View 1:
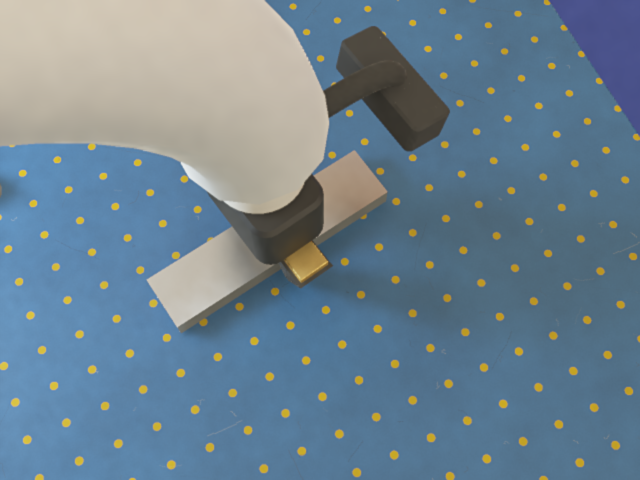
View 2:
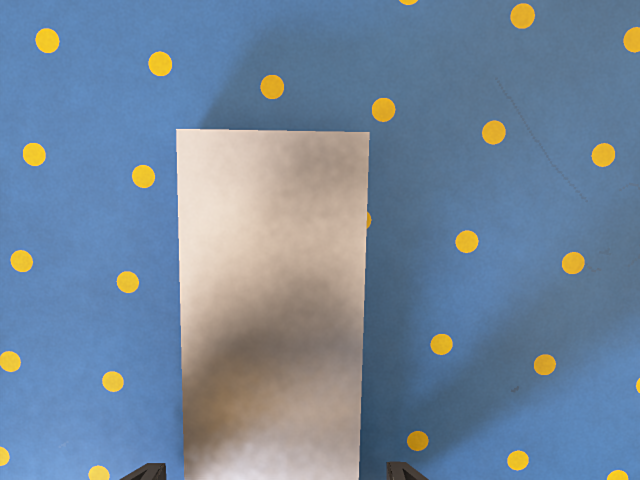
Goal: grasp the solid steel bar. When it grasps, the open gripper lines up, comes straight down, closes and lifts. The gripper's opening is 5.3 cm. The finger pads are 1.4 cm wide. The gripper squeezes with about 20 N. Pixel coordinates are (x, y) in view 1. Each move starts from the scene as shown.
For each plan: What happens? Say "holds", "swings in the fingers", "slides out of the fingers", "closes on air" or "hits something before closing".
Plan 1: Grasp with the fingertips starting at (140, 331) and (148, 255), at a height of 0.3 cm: slides out of the fingers
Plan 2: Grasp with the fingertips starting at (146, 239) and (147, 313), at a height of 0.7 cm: slides out of the fingers
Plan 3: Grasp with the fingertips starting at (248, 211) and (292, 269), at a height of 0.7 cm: holds
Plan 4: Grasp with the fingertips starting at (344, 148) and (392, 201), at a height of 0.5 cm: swings in the fingers
